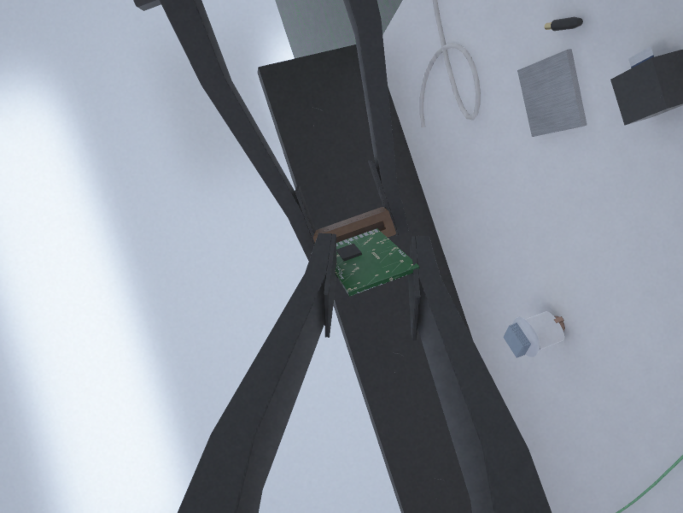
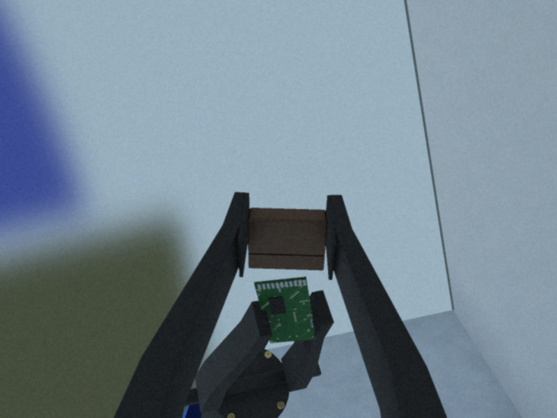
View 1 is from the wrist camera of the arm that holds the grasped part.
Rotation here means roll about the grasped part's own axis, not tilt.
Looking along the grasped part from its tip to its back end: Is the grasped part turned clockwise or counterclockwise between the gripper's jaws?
Clockwise
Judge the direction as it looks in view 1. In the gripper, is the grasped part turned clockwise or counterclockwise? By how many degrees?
Counterclockwise, 17°
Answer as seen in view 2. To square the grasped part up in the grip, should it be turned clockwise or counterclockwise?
Counterclockwise
